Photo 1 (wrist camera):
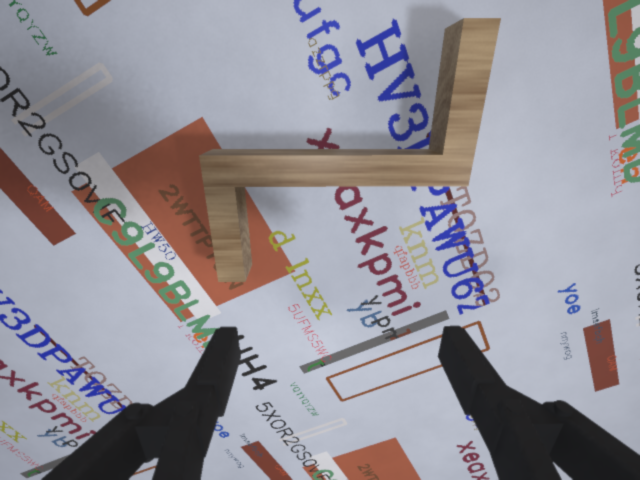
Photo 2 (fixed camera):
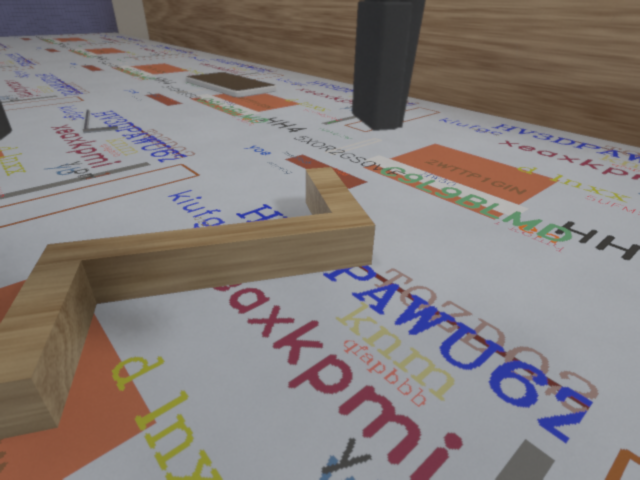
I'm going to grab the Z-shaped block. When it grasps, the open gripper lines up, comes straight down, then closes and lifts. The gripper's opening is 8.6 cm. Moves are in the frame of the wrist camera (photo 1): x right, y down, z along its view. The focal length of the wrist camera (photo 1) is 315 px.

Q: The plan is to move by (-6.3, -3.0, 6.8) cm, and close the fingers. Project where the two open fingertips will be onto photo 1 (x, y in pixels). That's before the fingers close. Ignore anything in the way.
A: (168, 261) and (301, 261)

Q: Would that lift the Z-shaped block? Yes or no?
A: Yes
